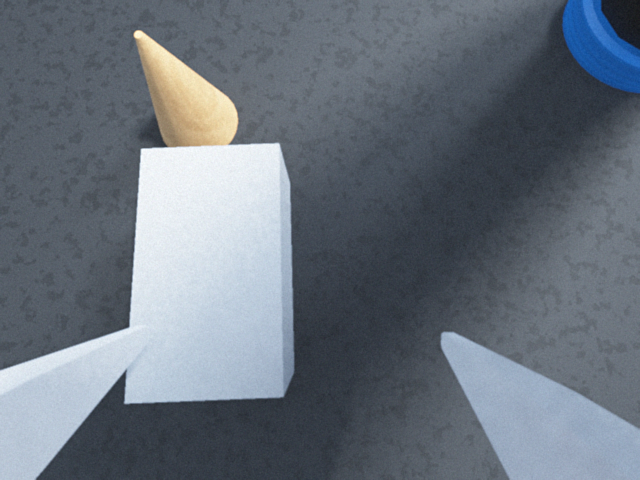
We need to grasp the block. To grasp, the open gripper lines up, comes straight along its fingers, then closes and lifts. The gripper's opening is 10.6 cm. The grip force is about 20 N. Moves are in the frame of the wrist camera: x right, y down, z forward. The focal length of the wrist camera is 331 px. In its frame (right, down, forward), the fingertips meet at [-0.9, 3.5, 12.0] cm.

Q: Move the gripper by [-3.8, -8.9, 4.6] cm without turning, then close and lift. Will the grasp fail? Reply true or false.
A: true

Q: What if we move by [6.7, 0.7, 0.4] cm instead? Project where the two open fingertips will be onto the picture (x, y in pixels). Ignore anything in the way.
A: [333, 348] and [618, 354]

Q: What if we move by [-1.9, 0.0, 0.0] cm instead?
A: [98, 332] and [389, 338]

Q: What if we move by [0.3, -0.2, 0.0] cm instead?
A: [158, 327] and [450, 333]

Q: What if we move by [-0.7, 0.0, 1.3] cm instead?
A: [147, 323] and [411, 329]

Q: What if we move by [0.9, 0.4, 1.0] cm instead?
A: [185, 334] and [455, 340]

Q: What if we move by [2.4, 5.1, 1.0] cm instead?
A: [224, 453] and [494, 461]

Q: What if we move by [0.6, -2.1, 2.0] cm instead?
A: [186, 270] and [437, 275]

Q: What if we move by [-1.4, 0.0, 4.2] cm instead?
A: [165, 308] and [381, 312]
